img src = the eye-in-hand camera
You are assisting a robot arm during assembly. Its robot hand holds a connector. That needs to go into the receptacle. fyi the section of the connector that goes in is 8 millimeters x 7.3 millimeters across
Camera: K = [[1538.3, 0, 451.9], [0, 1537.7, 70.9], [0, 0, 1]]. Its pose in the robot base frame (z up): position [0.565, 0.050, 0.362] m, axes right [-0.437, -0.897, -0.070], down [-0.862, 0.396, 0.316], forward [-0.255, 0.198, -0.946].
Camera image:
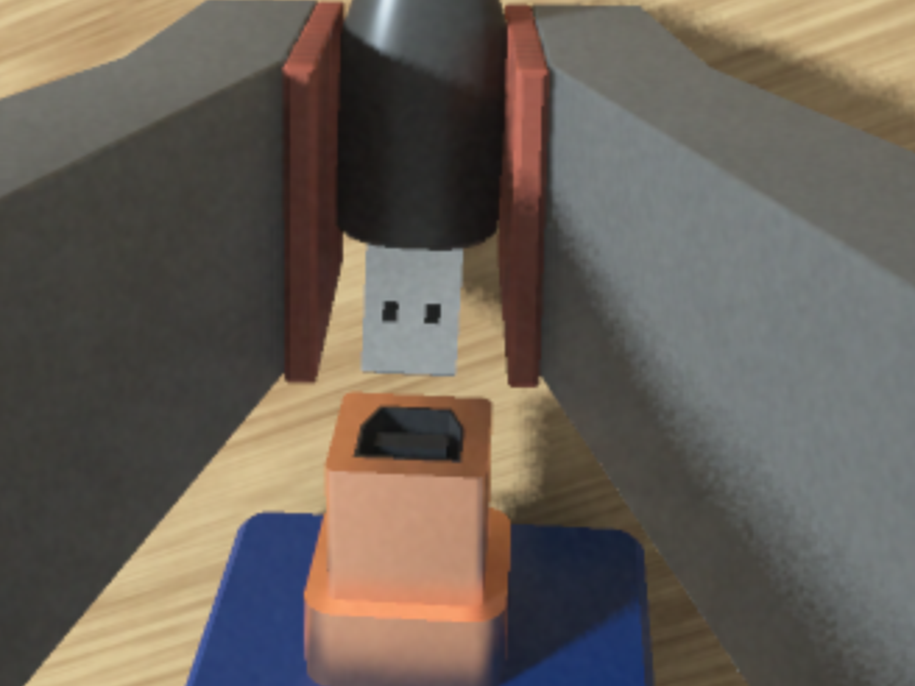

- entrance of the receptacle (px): x=411, y=433
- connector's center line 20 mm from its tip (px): x=420, y=136
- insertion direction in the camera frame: [-0.01, 0.95, 0.32]
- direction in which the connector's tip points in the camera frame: [-0.05, 0.97, 0.23]
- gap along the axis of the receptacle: 7.9 mm
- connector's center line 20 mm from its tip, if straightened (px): x=409, y=142
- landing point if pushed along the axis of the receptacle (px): x=409, y=437

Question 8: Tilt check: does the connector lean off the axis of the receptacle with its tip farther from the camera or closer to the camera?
closer

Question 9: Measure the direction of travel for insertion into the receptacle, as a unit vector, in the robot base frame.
[-0.89, 0.45, 0.00]

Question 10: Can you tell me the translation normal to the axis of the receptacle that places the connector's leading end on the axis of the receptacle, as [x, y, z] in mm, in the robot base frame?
[-0.1, -0.1, -0.7]

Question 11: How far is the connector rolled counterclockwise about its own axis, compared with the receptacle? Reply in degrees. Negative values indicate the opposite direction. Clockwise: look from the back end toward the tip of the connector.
3.7

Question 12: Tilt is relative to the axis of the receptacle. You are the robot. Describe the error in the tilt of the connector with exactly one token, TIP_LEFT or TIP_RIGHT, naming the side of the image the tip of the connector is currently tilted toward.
TIP_LEFT

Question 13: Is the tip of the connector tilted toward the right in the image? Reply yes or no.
no
